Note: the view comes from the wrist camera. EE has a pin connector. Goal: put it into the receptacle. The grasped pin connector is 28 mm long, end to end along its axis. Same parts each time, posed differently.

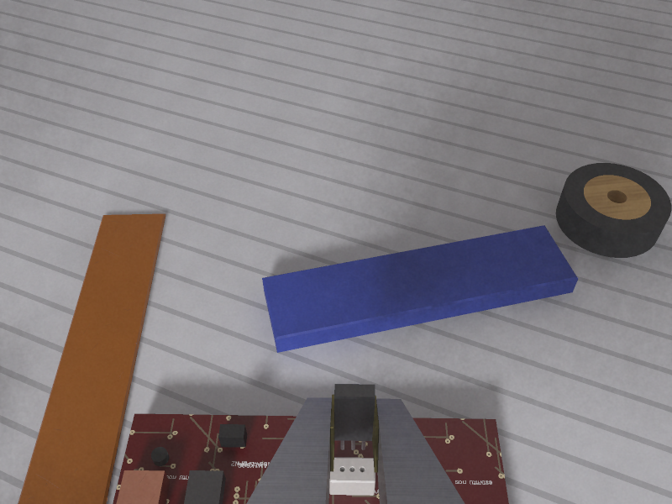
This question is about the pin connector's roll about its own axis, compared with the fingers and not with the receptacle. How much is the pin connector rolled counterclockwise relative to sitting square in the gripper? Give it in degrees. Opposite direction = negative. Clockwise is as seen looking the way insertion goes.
0
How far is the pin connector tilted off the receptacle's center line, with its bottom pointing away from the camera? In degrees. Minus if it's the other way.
0
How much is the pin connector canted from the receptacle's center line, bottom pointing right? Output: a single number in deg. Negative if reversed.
0
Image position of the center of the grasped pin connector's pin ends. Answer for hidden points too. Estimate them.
(353, 448)
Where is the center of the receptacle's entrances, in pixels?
(352, 469)
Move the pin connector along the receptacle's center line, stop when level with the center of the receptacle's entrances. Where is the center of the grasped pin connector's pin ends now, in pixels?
(352, 469)

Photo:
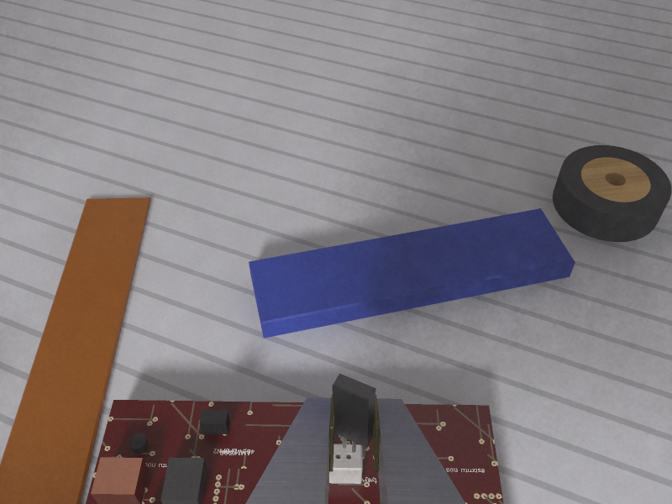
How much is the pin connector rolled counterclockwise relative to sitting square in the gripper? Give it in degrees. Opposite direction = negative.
-26
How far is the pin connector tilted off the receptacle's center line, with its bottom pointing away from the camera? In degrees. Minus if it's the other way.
-4
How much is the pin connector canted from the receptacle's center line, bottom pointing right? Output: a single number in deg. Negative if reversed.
1
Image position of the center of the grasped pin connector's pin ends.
(353, 450)
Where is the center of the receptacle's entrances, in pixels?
(338, 456)
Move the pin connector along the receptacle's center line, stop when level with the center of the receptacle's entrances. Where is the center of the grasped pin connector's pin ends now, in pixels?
(353, 456)
